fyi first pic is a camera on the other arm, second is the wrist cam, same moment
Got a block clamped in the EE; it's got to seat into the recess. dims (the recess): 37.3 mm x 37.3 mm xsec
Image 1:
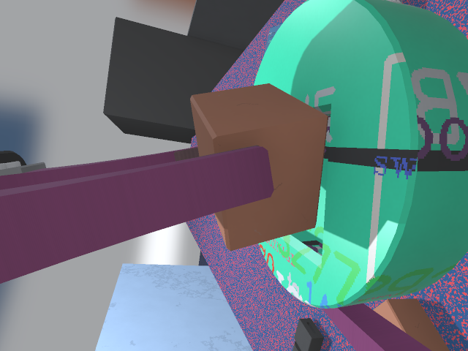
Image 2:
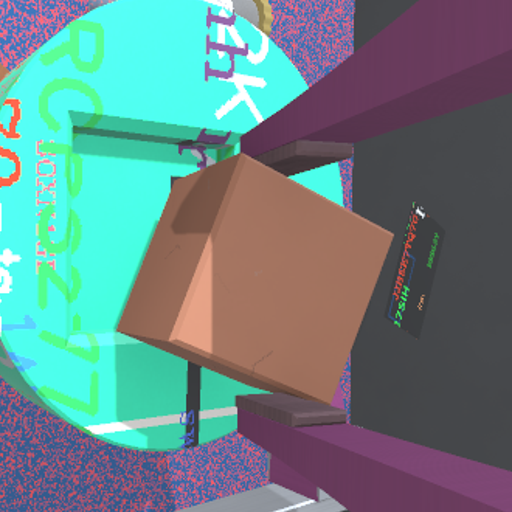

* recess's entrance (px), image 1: [287, 178]
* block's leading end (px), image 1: [293, 150]
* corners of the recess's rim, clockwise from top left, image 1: [266, 122], [325, 112], [317, 258], [262, 219]
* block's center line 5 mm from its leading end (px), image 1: [276, 154]
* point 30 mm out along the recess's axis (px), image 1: [192, 180]
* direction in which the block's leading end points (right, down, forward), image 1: [0.96, -0.21, 0.20]
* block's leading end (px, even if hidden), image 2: [210, 286]
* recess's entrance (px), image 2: [163, 234]
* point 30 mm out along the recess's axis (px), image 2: [286, 227]
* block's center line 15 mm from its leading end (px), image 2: [254, 285]
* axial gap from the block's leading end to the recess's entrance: 4 mm
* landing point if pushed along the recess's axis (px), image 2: [199, 285]
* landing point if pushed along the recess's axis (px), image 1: [304, 150]

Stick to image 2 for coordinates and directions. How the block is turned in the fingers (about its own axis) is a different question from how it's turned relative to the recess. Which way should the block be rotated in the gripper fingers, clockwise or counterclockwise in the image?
Counterclockwise

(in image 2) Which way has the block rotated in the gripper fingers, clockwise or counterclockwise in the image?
Clockwise

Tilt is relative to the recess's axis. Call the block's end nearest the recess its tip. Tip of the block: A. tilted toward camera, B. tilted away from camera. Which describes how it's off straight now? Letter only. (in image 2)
B

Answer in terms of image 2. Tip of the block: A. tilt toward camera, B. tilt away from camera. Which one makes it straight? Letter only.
A

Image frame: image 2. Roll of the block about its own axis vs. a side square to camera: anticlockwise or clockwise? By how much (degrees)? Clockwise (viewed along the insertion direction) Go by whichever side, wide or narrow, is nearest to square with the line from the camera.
23° clockwise

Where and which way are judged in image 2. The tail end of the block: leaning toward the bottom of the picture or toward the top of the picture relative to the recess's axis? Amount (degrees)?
3° up

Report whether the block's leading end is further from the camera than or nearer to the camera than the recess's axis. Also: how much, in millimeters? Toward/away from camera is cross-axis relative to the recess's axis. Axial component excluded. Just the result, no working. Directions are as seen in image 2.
9 mm further

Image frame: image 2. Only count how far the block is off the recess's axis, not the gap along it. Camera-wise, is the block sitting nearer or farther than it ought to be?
farther

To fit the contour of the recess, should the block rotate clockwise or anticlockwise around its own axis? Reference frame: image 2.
anticlockwise
